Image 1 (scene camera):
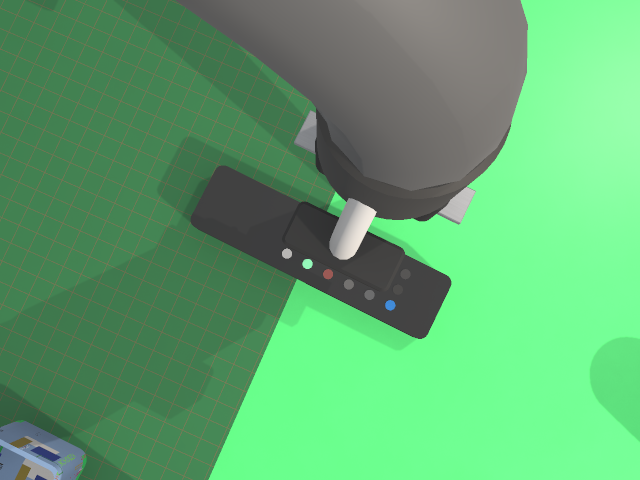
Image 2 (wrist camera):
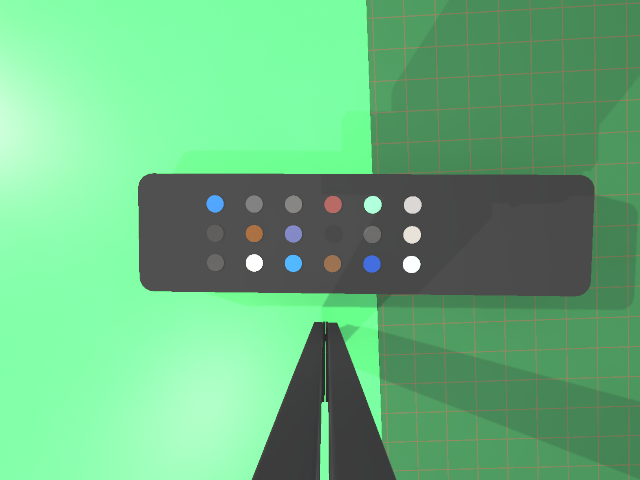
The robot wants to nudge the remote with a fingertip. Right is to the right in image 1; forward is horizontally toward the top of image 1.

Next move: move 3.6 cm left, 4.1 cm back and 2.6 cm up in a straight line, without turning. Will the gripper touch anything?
Yes.
